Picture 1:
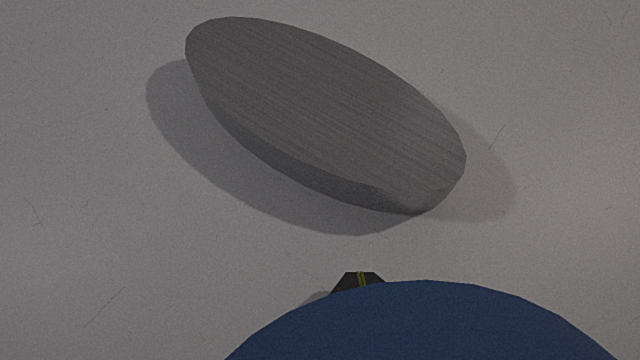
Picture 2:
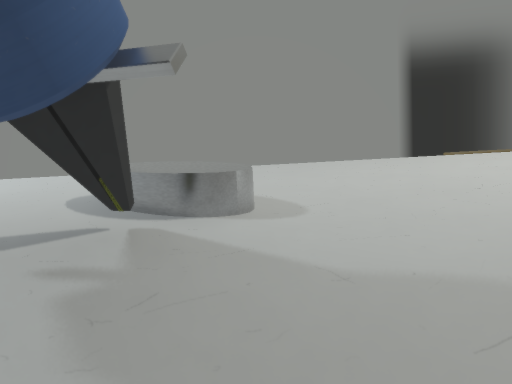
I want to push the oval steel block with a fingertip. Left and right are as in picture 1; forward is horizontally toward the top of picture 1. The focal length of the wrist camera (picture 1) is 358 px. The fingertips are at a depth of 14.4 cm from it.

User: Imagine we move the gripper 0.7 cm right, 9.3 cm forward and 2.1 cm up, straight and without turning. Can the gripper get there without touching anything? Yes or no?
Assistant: No

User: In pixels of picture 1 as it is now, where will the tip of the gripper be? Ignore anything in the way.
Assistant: (367, 65)

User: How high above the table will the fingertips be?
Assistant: 3.1 cm

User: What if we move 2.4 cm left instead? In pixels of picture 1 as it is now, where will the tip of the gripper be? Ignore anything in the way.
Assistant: (300, 276)
